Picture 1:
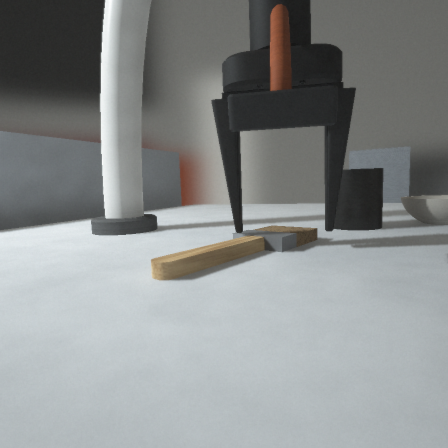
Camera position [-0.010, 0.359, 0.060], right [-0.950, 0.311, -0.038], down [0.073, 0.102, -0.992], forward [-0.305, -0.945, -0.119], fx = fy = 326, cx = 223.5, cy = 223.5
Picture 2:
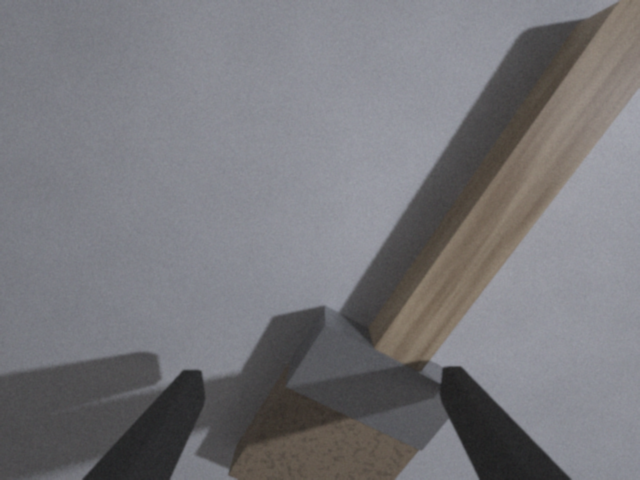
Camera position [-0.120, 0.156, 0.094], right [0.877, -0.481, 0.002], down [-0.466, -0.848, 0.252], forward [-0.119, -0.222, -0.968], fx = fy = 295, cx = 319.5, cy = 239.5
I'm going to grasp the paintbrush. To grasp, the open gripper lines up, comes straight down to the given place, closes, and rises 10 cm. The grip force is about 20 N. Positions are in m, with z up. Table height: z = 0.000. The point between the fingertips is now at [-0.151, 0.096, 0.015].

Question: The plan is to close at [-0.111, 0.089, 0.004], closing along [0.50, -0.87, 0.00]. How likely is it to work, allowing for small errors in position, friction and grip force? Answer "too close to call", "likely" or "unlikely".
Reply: likely
